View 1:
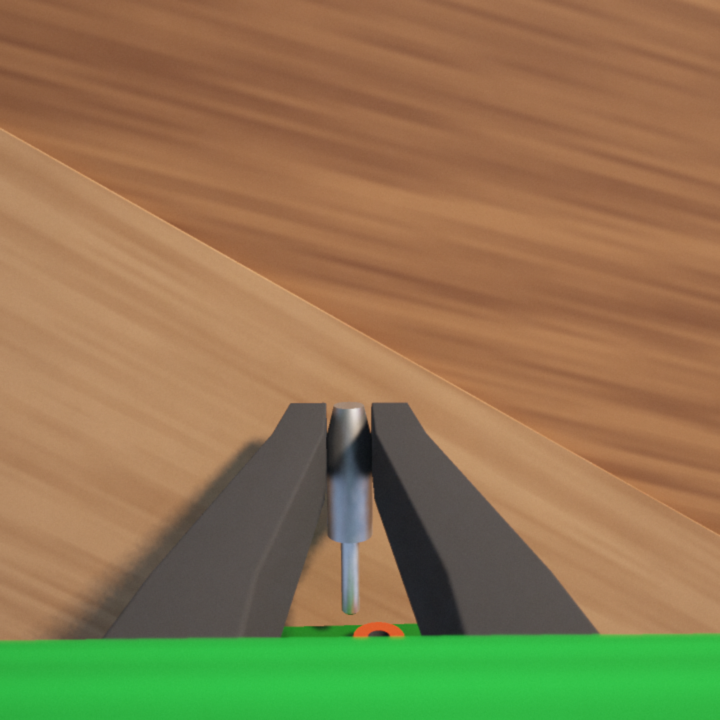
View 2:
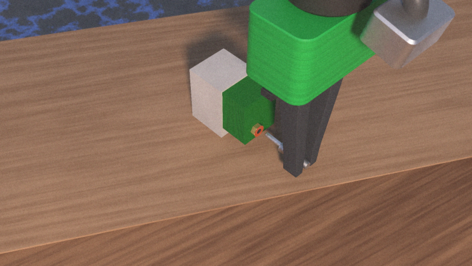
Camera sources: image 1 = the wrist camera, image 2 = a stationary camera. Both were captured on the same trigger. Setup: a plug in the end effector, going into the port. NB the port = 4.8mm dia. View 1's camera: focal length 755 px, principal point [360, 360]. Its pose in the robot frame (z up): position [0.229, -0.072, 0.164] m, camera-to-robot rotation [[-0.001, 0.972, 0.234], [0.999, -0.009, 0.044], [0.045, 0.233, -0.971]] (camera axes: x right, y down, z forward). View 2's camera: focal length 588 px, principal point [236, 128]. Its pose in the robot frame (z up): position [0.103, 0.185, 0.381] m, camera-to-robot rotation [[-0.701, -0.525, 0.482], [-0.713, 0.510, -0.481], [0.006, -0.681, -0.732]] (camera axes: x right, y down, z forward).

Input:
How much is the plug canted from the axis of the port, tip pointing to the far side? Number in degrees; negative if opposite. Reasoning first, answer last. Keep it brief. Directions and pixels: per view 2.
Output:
If it were straight, the plug would be seen about 64° from end-on
It's seen about 66° from end-on
Its tail end leans 66 - 64 = 2° to the far side, so its tip points to the near side
Answer: -2

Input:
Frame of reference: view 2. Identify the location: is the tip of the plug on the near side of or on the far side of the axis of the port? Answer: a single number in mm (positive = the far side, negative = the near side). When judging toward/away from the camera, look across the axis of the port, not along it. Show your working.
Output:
View 2: tip at [266, 133], port at [258, 131]
View 1: tip at [350, 611], port at [378, 636]
Let g be the gap along the axis, d the offset away from view 2's camera, and s the offset downward in view 2
s ≈ -1.8 mm
In view 2 it looks 6.0 mm out along the axis: 0.89 g + 0.45 d = 6.0
In view 1 it looks -6.2 mm across the axis (right is positive): -0.63 d + 0.78 s = -6.2
Solving: g = 2.9 mm, d = 7.6 mm
Answer: 7.6

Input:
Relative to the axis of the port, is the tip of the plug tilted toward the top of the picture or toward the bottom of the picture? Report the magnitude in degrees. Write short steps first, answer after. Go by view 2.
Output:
Tip at [266, 133]
30 mm back along its center line: [292, 154]
If it were straight, that would be at [292, 153]
The difference has a component of 0.9 px toward the bottom of the picture
At about 1.23 px/mm, that's 0.9 / 1.23 = 0.7 mm
Its tail end leans asin(0.7 / 30) = 1° that way, so its tip points toward the top of the picture
Answer: up, 1°
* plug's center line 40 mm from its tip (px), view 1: [348, 434]
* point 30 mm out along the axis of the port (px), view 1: [380, 505]
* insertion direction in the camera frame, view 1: [0.00, 0.97, 0.23]
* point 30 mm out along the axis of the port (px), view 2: [285, 151]
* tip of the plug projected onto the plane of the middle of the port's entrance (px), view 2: [263, 131]
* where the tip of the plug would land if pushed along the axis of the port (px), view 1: [350, 623]

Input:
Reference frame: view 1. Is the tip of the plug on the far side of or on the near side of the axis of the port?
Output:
far side

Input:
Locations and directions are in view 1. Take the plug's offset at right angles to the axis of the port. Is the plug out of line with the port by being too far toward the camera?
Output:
No
